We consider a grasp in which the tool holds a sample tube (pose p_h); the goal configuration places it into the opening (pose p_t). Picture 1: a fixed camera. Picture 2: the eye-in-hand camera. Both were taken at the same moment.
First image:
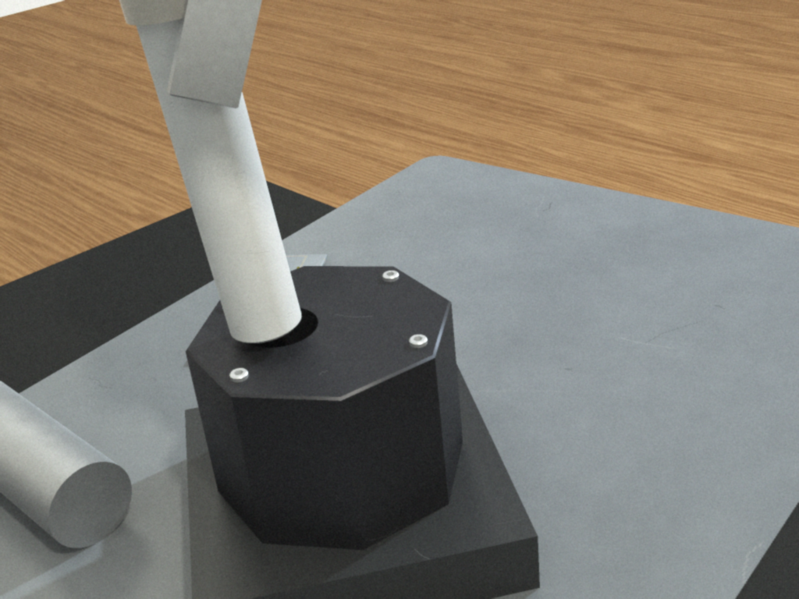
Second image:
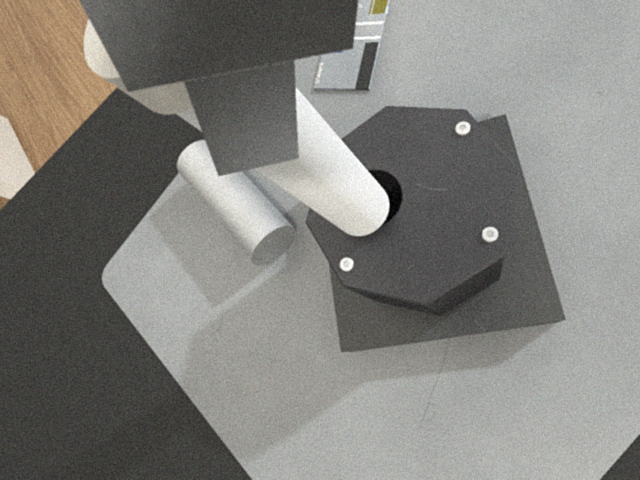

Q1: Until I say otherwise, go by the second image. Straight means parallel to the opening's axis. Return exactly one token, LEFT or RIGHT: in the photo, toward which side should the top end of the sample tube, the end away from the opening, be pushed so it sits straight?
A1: RIGHT
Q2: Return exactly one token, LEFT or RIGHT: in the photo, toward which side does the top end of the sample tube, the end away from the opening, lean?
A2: LEFT
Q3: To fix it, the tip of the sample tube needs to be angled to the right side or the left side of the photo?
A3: It needs to be angled to the left side.
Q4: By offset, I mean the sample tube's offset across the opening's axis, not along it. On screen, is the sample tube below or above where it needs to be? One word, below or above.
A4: below
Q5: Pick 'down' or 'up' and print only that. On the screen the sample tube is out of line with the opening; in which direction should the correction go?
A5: up
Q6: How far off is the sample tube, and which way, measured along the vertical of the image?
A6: 5 mm toward the bottom
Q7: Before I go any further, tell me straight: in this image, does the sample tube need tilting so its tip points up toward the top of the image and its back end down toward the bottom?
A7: Yes
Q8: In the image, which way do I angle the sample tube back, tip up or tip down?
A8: Tip up
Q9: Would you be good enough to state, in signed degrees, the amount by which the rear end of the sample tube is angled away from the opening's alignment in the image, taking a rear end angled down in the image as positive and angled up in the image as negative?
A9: -2°
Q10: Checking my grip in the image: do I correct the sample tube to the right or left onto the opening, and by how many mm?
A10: Right, 3 mm
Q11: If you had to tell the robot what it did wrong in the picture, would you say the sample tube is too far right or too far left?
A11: I'd say it's too far left.
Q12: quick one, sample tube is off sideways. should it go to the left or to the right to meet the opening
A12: to the right
